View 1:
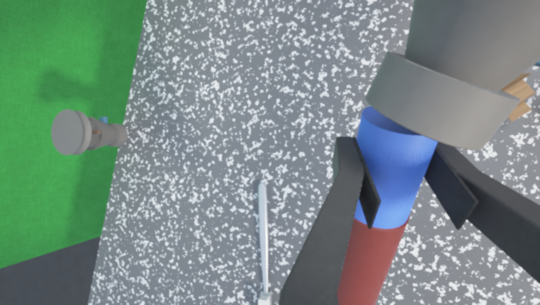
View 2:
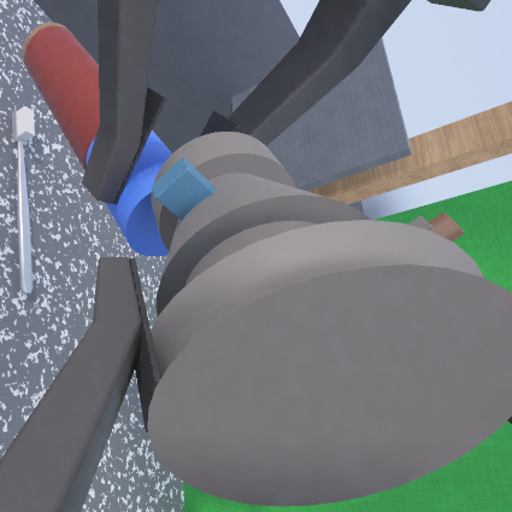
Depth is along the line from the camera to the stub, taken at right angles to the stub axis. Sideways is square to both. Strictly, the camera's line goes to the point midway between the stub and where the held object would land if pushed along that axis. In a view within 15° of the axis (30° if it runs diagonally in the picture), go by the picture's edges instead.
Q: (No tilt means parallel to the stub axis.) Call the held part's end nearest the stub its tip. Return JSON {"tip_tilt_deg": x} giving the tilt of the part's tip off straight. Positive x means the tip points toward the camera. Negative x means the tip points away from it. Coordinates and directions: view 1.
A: {"tip_tilt_deg": 8}
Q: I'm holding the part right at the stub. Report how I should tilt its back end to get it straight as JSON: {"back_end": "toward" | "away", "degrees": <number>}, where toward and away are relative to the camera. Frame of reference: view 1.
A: {"back_end": "toward", "degrees": 8}
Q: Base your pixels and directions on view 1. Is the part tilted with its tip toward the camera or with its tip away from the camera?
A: It's tilted 8° with its tip toward the camera.
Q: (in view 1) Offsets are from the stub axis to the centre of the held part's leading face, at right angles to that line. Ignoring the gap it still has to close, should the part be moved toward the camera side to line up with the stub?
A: No
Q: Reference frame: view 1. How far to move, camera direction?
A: 13.0 mm away from the camera.
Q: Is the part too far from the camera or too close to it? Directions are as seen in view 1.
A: Too close to the camera, by 13.0 mm.
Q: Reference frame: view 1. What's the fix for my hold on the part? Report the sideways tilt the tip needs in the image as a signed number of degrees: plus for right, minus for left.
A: 13°
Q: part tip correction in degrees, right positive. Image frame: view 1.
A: 13
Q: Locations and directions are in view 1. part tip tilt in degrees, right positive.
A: -13
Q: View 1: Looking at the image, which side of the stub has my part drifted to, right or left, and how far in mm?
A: Right, 4.8 mm
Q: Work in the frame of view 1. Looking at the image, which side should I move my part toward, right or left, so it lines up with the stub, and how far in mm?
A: Left, 4.8 mm
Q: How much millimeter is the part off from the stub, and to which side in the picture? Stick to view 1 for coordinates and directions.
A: 4.8 mm to the right
